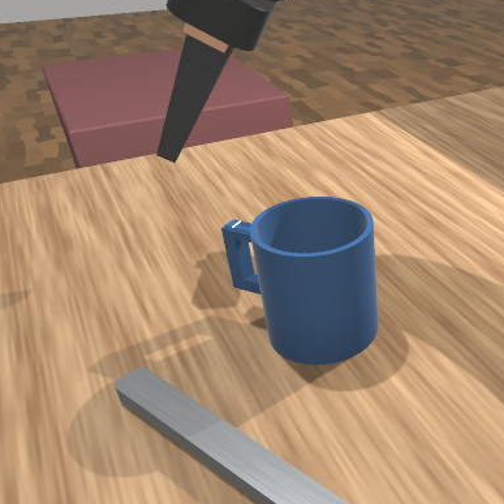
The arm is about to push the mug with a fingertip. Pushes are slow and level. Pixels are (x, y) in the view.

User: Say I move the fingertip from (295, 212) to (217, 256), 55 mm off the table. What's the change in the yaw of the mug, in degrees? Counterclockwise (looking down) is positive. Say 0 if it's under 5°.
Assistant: 27
